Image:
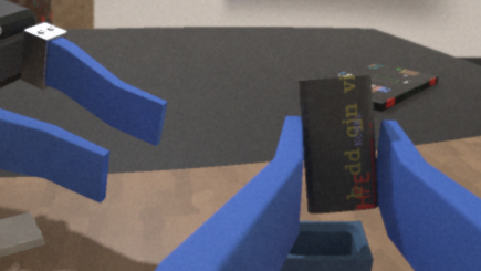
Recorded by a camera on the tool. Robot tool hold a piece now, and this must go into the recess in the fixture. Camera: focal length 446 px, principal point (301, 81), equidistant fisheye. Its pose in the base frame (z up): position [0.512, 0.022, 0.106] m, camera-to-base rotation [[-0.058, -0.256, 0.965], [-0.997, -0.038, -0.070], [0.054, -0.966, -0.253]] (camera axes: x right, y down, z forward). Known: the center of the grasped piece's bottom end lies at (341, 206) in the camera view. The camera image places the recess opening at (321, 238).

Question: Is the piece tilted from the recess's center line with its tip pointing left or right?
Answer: right
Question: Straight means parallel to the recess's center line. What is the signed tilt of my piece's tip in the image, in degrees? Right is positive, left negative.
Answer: 9°
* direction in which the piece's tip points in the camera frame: [0.07, 1.00, -0.01]
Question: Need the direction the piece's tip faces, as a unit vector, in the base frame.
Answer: [-0.27, -0.11, -0.96]
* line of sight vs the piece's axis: 74°
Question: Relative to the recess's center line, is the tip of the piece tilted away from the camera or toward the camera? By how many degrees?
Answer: toward, 14°
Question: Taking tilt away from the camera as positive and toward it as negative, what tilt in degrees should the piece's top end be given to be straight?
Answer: -14°
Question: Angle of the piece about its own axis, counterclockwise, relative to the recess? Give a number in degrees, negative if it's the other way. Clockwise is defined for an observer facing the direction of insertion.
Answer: -2
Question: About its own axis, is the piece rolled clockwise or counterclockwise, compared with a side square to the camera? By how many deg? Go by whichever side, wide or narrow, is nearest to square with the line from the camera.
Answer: counterclockwise, 5°
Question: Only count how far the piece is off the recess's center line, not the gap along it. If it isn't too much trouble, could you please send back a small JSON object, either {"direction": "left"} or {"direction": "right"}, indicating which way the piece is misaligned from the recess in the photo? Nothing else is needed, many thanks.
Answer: {"direction": "right"}
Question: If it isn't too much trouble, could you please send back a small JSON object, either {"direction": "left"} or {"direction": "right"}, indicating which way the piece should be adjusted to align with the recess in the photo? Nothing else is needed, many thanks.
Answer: {"direction": "left"}
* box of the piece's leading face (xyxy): [306, 197, 380, 215]
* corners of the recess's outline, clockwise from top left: (286, 225), (352, 226), (359, 250), (287, 251)
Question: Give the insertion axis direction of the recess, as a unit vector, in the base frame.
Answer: [0.00, 0.00, -1.00]
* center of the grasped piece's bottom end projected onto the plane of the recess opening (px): (338, 239)
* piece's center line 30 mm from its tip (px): (335, 99)
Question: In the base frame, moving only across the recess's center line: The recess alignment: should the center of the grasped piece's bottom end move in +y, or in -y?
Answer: +y
